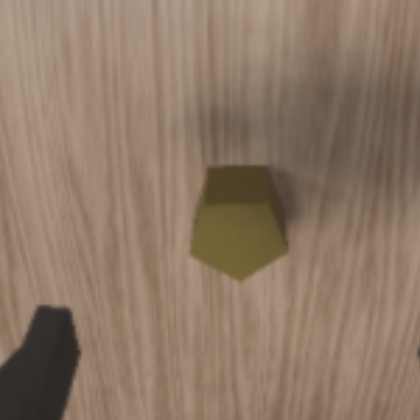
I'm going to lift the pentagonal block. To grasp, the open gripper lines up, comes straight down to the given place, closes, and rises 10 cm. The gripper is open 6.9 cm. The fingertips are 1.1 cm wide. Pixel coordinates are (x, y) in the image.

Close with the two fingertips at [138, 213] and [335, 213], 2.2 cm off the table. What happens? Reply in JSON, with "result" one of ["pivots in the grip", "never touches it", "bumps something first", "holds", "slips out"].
{"result": "holds"}
